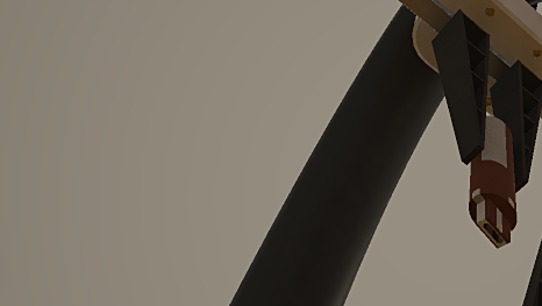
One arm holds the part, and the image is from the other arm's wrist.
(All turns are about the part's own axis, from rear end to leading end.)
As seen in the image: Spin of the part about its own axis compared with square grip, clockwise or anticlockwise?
Clockwise
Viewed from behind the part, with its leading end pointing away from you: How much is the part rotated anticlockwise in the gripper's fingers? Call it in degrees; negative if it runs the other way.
14
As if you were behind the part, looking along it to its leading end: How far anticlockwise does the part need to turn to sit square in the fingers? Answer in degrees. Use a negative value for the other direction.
-14
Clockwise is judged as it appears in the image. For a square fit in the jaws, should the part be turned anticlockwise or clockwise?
Anticlockwise
